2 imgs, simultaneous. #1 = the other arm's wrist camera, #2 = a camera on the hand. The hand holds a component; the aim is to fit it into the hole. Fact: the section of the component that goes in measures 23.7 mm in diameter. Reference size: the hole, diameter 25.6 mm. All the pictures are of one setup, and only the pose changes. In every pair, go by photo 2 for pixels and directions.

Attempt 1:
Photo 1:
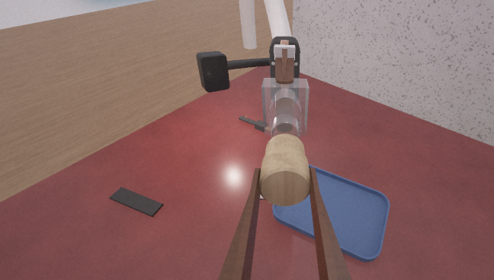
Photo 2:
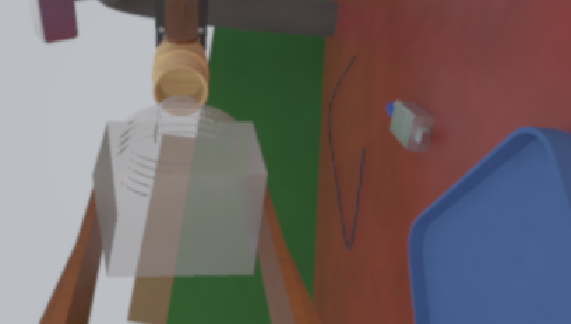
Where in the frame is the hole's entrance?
[180, 92]
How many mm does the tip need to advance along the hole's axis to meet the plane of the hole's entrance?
24.5 mm

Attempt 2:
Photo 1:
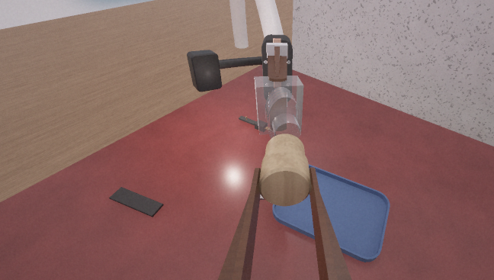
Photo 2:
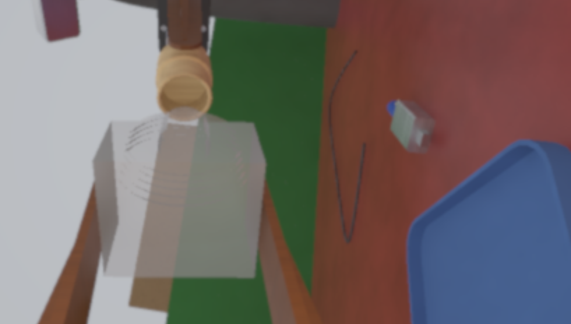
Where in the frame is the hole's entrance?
[184, 98]
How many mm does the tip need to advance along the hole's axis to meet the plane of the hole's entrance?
25.2 mm

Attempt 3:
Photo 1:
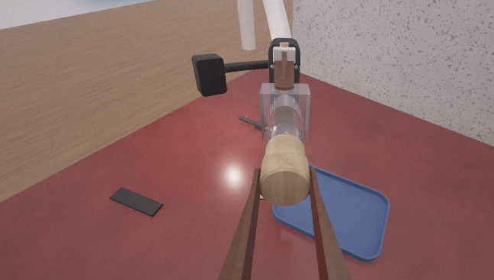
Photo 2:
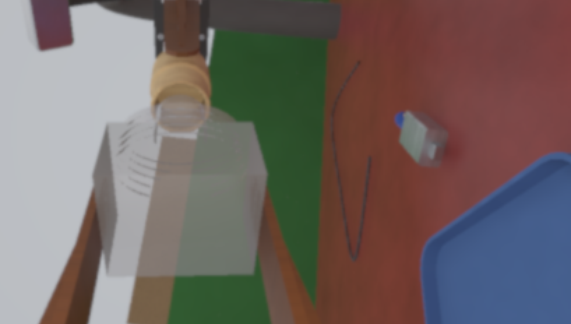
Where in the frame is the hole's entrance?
[180, 108]
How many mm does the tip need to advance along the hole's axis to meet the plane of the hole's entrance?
6.4 mm

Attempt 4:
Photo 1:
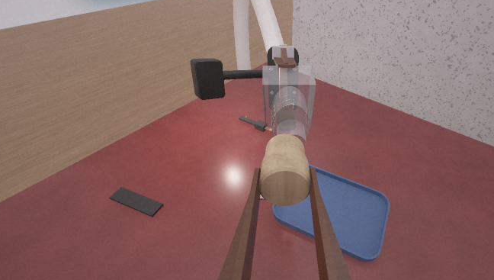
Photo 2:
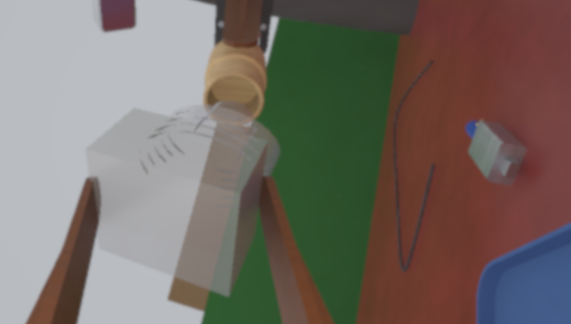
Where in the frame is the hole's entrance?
[233, 101]
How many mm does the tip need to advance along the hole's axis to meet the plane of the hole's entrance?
9.9 mm

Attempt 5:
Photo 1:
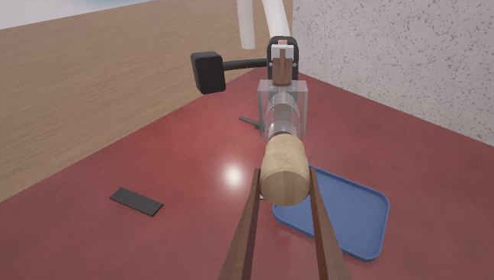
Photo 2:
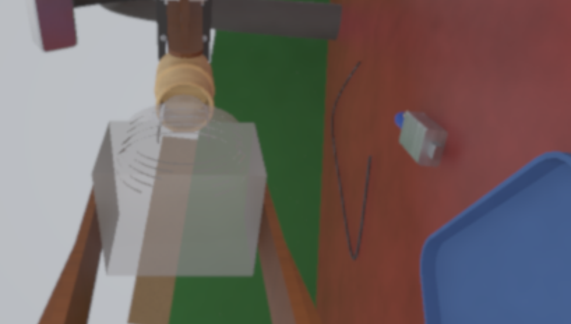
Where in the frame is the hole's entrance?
[184, 109]
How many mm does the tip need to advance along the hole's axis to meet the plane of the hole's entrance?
9.9 mm
